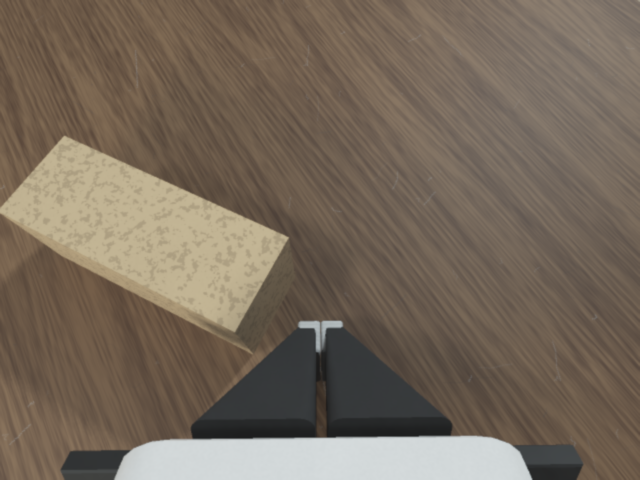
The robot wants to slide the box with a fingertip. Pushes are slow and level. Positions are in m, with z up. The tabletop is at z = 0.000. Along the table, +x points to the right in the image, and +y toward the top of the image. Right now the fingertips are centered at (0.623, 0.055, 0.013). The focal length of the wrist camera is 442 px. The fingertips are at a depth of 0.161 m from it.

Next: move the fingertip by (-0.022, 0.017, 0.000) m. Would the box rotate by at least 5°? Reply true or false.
false

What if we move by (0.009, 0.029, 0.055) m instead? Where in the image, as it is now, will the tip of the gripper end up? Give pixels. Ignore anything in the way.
(352, 188)

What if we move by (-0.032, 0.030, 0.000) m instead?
(239, 260)
